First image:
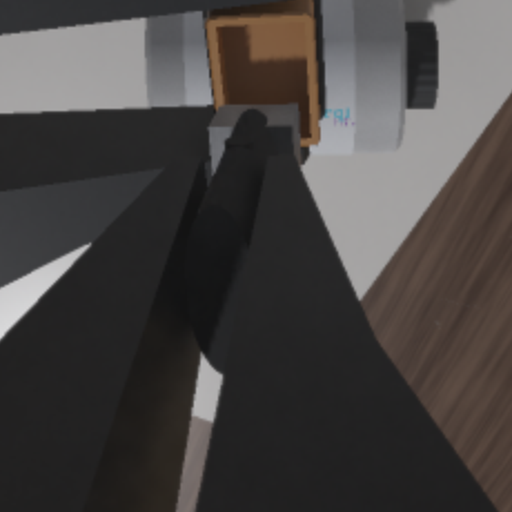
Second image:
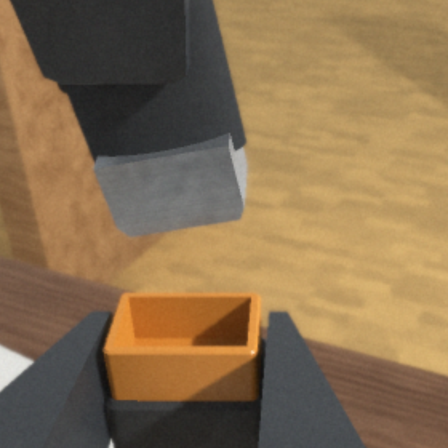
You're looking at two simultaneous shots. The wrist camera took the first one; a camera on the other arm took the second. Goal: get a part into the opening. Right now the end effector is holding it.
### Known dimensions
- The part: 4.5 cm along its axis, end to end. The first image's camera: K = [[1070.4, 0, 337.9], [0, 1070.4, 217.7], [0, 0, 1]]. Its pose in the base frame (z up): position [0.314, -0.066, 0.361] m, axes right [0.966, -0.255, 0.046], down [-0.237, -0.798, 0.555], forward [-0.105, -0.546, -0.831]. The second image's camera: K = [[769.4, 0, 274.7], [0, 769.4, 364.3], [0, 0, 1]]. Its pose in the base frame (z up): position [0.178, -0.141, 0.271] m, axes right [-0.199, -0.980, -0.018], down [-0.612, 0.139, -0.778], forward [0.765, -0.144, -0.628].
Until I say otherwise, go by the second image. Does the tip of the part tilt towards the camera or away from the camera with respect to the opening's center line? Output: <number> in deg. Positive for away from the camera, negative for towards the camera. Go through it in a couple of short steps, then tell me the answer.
If it were straight, the part would be seen about 63° from end-on
It's seen about 60° from end-on
Its tail end leans 63 - 60 = 3° towards the camera, so its tip points away from the camera
Answer: 3
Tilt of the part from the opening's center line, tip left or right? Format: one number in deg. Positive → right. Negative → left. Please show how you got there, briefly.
Tip at [188, 209]
10 mm back along its center line: [169, 152]
If it were straight, that would be at [182, 148]
The difference has a component of 12.8 px left
At about 6.82 px/mm, that's 12.8 / 6.82 = 1.9 mm
Its tail end leans asin(1.9 / 10) = 11° that way, so its tip points right
Answer: 11
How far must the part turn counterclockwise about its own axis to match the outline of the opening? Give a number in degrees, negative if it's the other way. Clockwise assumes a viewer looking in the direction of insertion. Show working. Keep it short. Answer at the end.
Across its tip, its midline runs from [135, 218] to [241, 200]
Matched to the opening, that would run from [135, 218] to [241, 200]
So it's rolled about 0°
Answer: 0
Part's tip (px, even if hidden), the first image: [264, 159]
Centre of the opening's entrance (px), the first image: [265, 84]
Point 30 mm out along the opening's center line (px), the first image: [263, 175]
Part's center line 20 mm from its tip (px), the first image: [248, 210]
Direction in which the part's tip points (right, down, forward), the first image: [0.05, -0.41, 0.91]
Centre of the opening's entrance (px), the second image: [184, 320]
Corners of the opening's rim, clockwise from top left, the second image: [128, 296], [251, 296], [247, 346], [112, 346]
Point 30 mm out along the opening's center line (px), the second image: [167, 156]
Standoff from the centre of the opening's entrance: 21.3 mm
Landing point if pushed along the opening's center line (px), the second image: [198, 320]
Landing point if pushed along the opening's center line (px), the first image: [265, 96]
